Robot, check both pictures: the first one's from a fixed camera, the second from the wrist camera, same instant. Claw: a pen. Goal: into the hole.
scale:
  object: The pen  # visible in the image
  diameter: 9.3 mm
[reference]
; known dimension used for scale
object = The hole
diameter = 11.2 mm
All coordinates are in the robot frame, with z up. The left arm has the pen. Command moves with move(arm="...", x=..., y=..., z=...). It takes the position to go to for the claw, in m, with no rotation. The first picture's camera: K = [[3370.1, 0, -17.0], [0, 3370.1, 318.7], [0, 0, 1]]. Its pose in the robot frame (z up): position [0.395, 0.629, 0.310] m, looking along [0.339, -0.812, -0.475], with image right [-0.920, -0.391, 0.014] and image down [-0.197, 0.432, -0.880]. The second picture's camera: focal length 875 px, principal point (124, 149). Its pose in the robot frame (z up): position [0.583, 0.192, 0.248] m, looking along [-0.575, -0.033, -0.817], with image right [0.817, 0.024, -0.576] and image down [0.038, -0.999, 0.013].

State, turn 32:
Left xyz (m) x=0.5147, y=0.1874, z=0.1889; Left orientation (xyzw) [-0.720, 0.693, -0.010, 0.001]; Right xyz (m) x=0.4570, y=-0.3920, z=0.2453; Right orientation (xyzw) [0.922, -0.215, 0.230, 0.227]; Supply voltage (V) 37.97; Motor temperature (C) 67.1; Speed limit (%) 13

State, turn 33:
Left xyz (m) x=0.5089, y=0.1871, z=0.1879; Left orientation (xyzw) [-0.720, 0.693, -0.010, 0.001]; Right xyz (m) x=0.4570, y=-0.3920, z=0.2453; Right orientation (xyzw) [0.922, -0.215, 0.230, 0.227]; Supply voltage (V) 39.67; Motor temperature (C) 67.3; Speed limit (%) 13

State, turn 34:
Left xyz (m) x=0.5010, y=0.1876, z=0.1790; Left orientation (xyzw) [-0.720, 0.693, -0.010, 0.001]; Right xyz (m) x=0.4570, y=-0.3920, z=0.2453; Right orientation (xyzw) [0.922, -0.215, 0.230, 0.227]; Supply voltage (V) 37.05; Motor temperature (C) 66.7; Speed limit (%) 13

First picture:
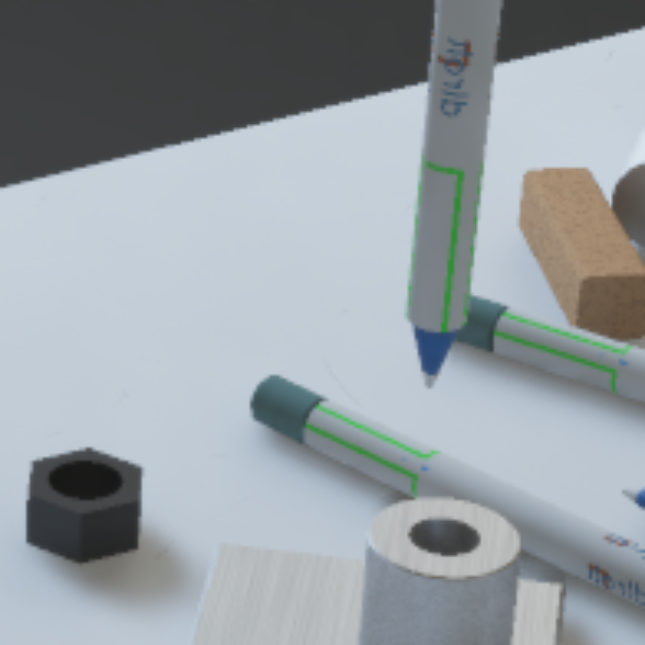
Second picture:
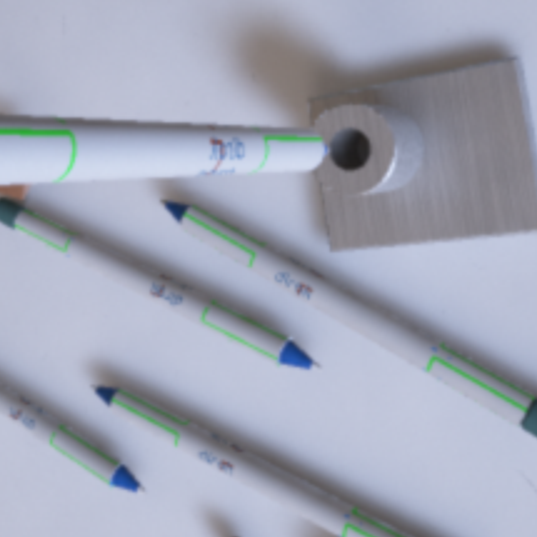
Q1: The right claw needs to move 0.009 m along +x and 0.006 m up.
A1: move(arm="right", x=0.4660, y=-0.3920, z=0.2513)

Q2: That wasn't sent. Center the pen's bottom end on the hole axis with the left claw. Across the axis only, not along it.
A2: move(arm="left", x=0.4965, y=0.1871, z=0.1790)
